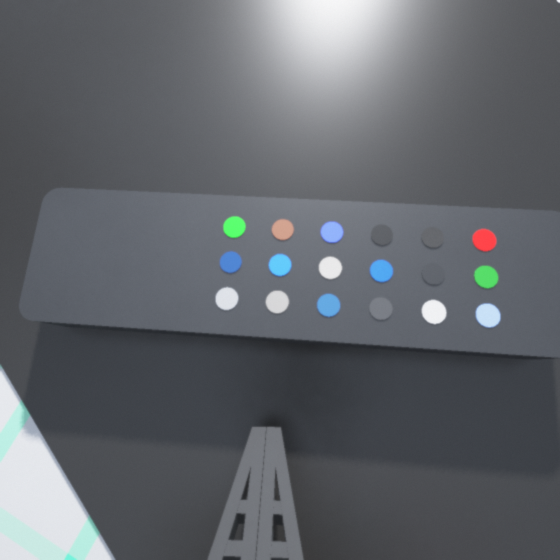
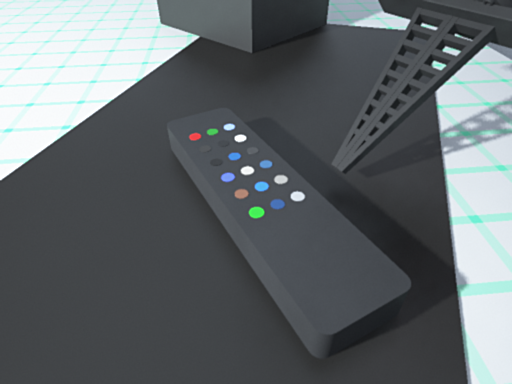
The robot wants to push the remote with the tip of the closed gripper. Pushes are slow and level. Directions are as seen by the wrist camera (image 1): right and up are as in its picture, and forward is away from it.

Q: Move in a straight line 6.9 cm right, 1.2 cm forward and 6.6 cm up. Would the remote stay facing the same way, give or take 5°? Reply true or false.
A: false

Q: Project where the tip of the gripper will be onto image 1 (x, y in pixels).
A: [470, 226]
